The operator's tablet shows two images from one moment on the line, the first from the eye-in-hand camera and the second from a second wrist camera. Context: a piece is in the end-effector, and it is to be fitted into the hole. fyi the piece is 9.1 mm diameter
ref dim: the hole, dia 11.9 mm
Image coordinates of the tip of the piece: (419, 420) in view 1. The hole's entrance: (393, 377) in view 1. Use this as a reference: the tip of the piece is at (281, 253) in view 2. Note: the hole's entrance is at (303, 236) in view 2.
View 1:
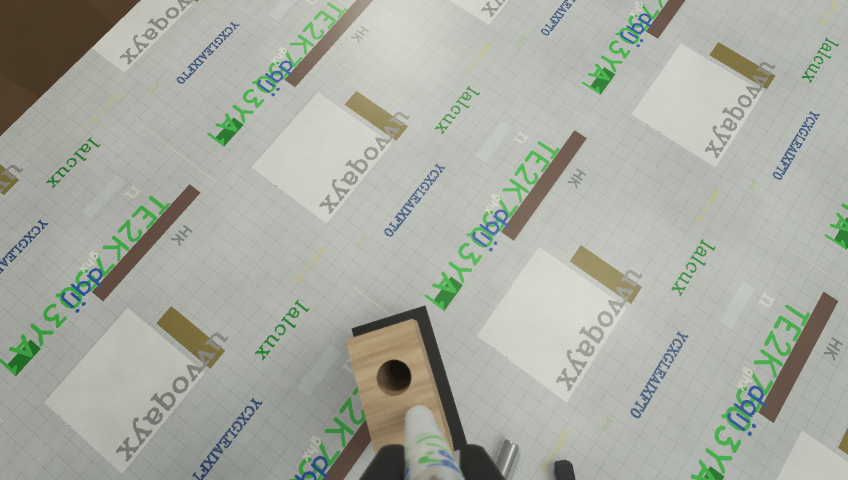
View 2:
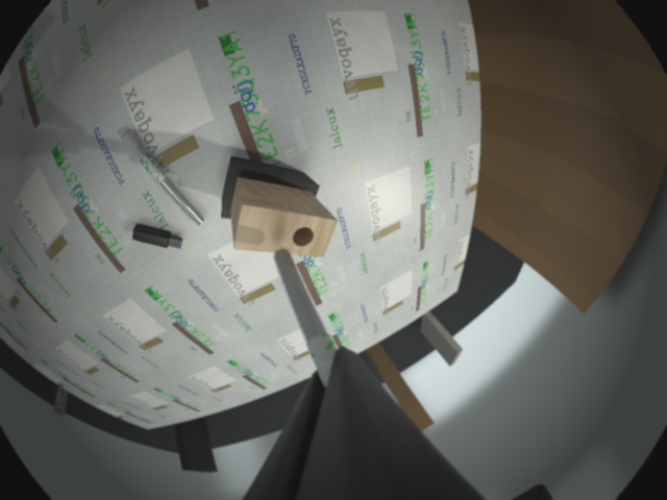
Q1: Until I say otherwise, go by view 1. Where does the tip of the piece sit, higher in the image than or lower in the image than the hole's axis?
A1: Lower
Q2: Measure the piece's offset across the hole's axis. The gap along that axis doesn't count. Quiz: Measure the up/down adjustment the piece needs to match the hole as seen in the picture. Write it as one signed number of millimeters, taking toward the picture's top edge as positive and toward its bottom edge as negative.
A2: +11.5 mm
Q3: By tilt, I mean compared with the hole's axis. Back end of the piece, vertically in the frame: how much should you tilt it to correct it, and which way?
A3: 4°, down
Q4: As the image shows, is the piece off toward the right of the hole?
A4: Yes
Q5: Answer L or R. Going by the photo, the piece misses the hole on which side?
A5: R
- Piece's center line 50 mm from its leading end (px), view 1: (428, 459)
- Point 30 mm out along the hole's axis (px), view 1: (383, 390)
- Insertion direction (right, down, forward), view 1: [0.00, 0.21, 0.98]
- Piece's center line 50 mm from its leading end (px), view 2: (319, 342)
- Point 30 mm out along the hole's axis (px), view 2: (324, 271)
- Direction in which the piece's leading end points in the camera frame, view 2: [-0.41, -0.61, 0.68]
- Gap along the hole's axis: 10.5 mm
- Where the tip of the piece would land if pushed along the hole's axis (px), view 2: (276, 242)
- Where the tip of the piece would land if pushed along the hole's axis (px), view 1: (420, 413)
